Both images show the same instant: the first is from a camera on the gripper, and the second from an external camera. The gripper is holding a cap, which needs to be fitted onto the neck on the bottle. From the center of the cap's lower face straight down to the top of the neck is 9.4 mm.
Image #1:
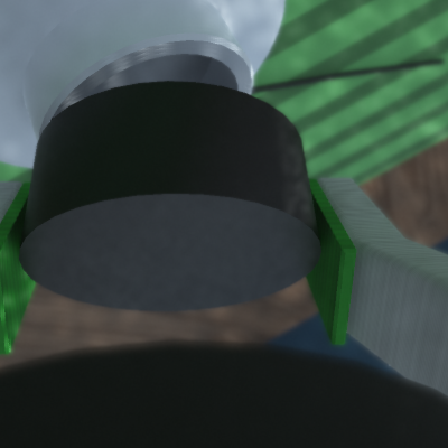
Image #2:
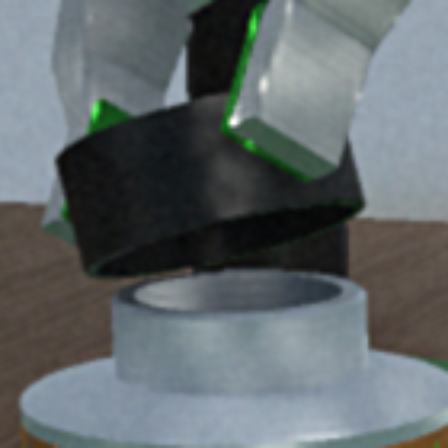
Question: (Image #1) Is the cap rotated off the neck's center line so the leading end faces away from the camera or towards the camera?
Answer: Away
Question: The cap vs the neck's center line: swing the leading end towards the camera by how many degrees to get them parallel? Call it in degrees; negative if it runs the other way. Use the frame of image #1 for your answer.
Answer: 5
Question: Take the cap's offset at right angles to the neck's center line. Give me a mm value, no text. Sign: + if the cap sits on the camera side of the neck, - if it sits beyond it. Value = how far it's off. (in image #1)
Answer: -2.2
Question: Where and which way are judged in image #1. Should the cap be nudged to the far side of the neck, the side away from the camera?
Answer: No
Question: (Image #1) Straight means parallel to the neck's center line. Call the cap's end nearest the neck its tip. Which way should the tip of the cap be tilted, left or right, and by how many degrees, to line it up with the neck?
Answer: Left, 21 degrees
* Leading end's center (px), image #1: (171, 165)
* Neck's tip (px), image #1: (154, 122)
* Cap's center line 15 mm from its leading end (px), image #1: (172, 235)
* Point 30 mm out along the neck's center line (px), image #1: (215, 251)
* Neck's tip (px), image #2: (239, 291)
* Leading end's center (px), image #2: (227, 241)
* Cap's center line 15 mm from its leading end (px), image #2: (205, 160)
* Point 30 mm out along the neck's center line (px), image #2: (232, 124)
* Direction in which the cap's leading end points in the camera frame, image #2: [0.25, 0.97, 0.02]
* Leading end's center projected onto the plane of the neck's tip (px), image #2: (229, 293)
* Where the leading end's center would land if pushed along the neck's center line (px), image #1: (154, 128)
